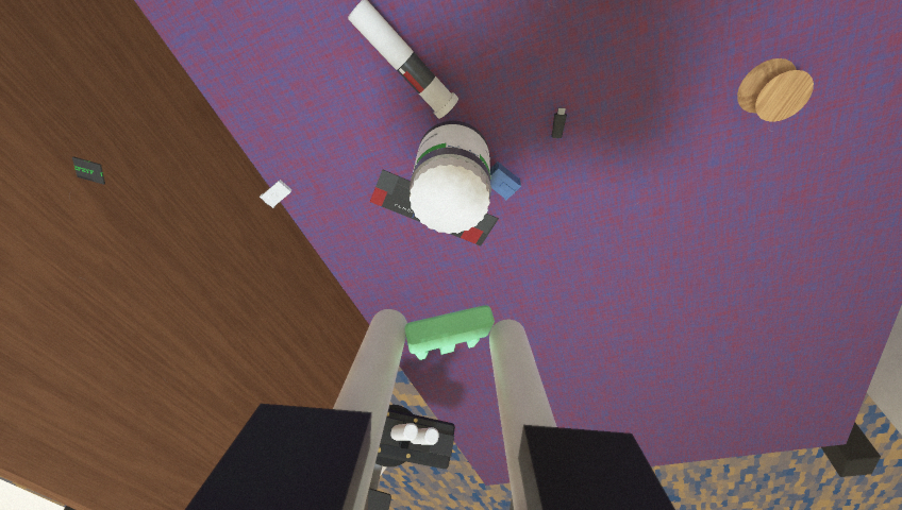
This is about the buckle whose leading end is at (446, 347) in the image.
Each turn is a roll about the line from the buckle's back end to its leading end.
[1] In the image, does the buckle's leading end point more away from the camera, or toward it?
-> Away

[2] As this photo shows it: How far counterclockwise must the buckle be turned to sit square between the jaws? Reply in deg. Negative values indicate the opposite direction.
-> -18

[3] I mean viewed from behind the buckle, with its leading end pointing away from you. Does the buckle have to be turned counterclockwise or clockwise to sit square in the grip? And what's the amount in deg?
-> Clockwise, 18°
